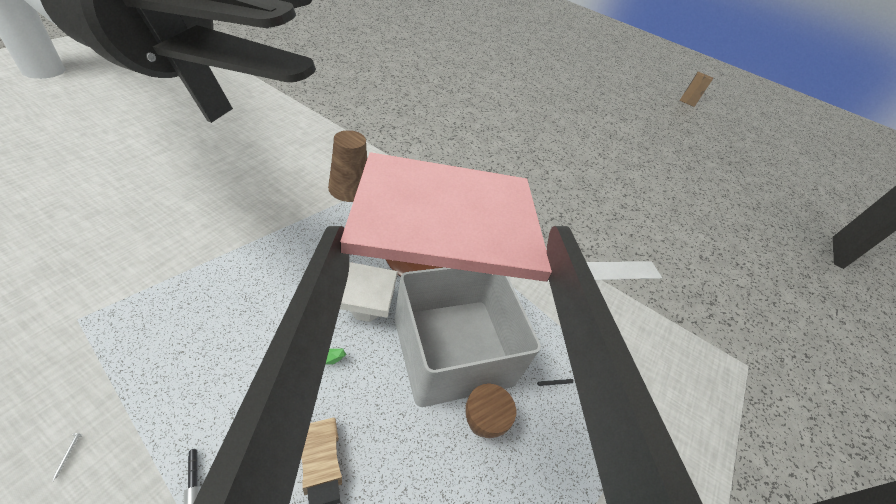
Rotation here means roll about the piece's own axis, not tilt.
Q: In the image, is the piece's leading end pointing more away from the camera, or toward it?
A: away

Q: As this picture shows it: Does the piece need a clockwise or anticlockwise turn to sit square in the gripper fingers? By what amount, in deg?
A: 10° anticlockwise
